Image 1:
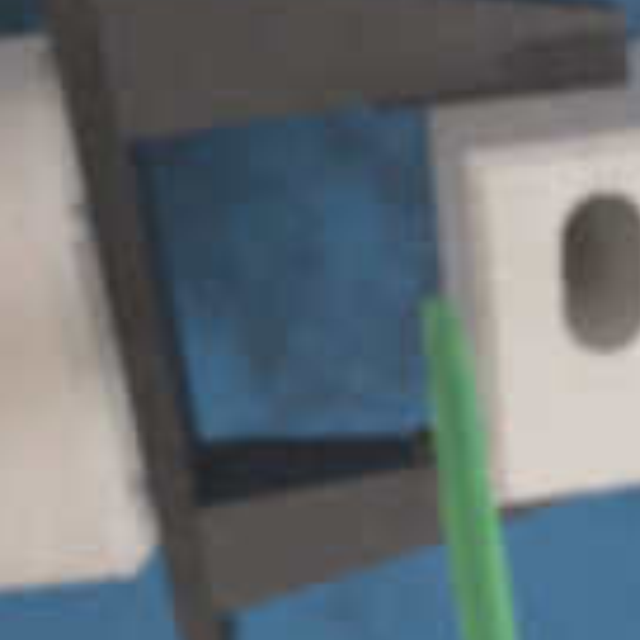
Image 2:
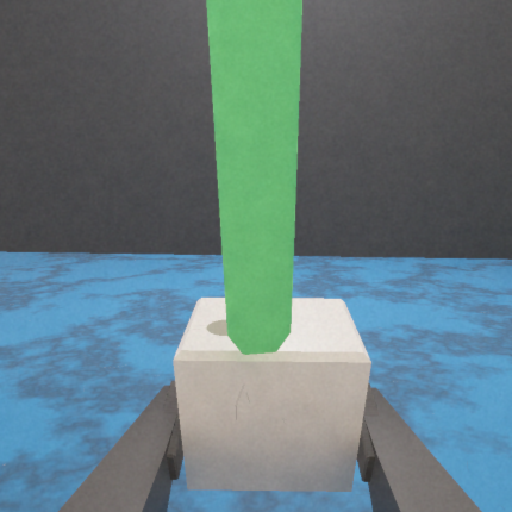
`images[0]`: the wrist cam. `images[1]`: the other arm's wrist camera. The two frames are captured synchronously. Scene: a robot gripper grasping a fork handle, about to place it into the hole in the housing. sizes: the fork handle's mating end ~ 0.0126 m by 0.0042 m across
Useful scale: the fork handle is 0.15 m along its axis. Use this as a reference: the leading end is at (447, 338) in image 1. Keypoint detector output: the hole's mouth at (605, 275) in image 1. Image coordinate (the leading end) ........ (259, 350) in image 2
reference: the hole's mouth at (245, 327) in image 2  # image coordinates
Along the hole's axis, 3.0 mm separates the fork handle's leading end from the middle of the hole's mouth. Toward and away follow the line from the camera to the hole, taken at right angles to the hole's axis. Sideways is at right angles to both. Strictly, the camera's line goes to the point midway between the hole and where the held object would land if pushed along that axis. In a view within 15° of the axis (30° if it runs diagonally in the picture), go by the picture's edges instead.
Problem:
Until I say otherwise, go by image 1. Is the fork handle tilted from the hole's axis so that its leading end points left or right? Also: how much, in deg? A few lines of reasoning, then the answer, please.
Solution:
Leading end at (447, 338)
50 mm back along its center line: (473, 532)
If it were straight, that would be at (520, 533)
The difference has a component of 40.3 px left
At about 10.65 px/mm, that's 40.3 / 10.65 = 3.8 mm
Its back end leans asin(3.8 / 50) = 4° that way, so its leading end points right
Answer: Right, 4 deg
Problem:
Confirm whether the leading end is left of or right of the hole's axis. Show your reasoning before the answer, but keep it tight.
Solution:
Leading end at (447, 338), hole at (605, 275)
Gap along the axis ≈ 3.0 mm
Pushed straight in, it lands at (443, 329)
Its miss has a component of 168.9 px left
Scale that way ≈ 8.63 px/mm
Offset = 168.9 / 8.63 = 19.6 mm
Answer: Left
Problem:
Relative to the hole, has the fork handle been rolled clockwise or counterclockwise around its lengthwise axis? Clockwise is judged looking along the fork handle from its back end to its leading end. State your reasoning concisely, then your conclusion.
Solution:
Across its leading end, its midline runs from (437, 341) to (457, 335)
Matched to the hole, that would run from (436, 339) to (458, 337)
So it's rolled about 9° counterclockwise
Answer: Counterclockwise
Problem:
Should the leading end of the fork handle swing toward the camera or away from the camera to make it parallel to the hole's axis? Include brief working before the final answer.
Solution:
If it were straight, the fork handle would be seen about 22° from end-on
It's seen about 20° from end-on
Its back end leans 22 - 20 = 2° toward the camera, so its leading end points away from the camera
Answer: Toward
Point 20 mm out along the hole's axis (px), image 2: (244, 241)
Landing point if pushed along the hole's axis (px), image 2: (259, 364)
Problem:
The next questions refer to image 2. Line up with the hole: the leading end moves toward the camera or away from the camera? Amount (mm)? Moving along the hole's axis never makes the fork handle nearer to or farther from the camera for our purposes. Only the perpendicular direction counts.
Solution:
Away, 19.7 mm
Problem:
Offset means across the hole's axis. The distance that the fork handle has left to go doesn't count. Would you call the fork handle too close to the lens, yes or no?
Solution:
Yes
